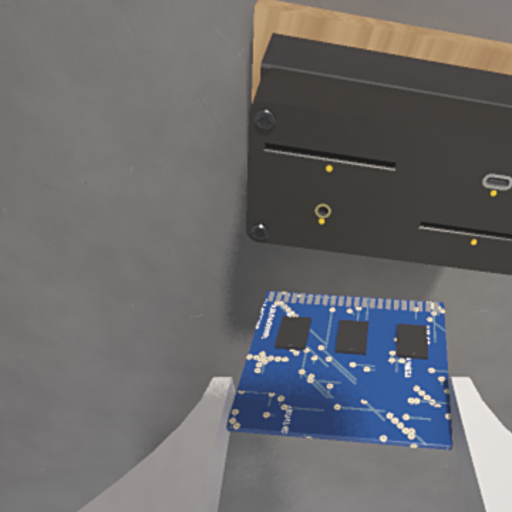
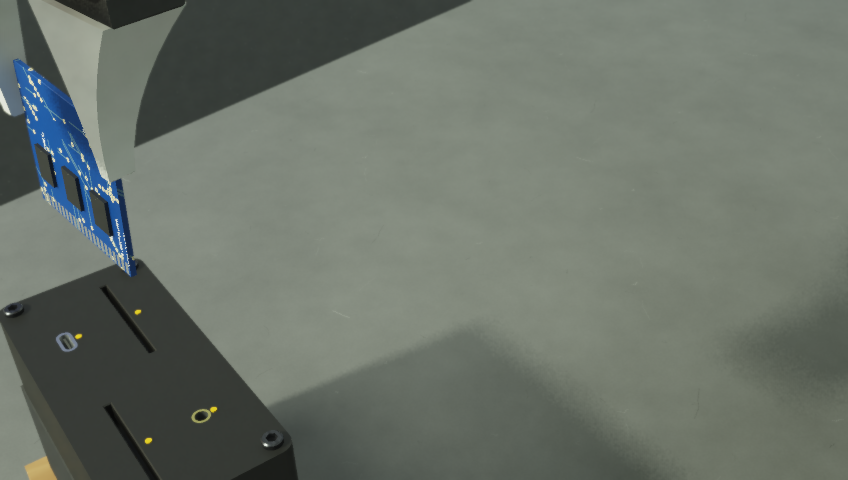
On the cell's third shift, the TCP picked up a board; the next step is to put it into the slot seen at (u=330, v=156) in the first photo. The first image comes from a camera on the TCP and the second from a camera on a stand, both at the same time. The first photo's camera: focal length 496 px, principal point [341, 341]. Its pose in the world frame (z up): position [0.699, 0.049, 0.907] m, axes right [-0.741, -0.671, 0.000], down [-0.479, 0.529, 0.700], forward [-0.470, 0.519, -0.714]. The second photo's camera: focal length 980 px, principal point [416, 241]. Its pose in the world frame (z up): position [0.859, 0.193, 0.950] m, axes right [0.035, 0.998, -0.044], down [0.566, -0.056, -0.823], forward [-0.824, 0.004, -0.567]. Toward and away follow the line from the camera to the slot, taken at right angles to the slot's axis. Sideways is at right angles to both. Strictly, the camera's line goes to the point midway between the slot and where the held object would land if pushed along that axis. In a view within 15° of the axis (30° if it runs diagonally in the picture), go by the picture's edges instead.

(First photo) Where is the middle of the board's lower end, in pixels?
[354, 298]
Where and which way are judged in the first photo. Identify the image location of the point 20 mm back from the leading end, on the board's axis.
[347, 355]
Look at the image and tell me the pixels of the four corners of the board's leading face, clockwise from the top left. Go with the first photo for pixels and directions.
[269, 290], [442, 301], [441, 306], [269, 295]
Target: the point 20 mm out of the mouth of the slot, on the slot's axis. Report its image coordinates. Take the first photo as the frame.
[329, 183]
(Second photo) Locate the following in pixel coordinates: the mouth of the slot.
[135, 447]
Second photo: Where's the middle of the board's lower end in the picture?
[88, 235]
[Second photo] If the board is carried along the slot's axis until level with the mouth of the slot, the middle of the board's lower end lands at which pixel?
[141, 424]
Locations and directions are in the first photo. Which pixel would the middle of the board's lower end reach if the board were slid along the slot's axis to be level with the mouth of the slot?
[350, 174]
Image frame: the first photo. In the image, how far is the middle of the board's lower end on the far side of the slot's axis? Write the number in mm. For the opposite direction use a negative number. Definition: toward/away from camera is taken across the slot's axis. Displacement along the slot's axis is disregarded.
+6
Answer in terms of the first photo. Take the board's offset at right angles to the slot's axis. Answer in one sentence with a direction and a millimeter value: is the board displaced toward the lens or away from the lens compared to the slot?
It is displaced 6 mm away from the lens.
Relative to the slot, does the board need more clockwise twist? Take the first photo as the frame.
Yes.
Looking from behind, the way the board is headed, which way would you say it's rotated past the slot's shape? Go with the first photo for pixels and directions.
Counterclockwise.
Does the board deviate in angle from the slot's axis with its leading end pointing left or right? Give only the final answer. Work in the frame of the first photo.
right
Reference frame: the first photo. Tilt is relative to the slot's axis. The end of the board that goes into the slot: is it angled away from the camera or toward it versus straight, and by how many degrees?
Toward the camera, 1.9°
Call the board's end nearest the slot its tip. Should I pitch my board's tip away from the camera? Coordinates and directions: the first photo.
Yes.
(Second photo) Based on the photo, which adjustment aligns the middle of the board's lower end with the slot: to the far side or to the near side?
near side
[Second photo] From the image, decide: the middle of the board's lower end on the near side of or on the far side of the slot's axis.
far side
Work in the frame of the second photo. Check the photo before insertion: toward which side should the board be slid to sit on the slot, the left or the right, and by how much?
The left, 4 mm
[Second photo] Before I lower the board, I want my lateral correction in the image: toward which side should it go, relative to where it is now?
The left.
